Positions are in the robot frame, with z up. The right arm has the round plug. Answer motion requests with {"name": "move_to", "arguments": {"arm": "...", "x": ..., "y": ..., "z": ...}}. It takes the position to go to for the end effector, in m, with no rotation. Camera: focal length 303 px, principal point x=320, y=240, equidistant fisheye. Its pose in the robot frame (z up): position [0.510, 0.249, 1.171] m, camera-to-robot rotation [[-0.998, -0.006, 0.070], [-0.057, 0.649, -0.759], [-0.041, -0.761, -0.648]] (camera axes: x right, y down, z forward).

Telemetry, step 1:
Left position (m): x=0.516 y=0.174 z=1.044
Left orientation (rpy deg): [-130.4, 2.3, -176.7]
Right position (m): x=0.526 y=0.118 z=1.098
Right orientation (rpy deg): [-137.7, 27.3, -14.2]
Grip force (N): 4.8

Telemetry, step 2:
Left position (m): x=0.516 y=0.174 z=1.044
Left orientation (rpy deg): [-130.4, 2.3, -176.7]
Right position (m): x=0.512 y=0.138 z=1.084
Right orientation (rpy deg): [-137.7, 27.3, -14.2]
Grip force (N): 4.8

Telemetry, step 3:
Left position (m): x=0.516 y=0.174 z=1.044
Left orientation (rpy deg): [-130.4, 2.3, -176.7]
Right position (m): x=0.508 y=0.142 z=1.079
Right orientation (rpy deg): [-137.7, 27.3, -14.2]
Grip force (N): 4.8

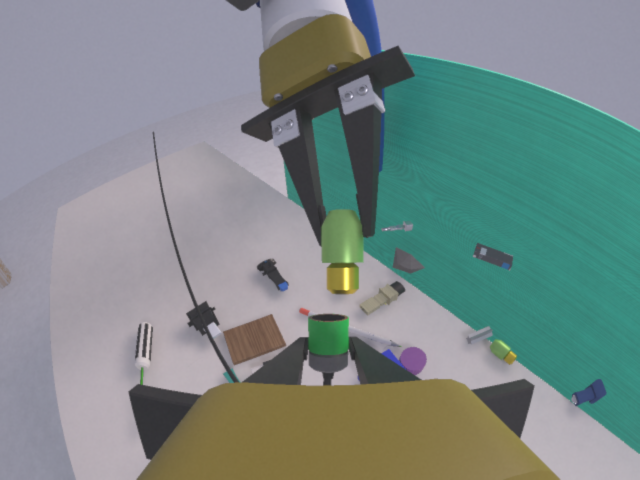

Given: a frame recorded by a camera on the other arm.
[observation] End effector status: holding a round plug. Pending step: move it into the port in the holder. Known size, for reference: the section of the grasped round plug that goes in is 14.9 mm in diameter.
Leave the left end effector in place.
{"name": "move_to", "arguments": {"arm": "left", "x": 0.516, "y": 0.174, "z": 1.044}}
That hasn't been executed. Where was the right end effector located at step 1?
x=0.526 y=0.118 z=1.098
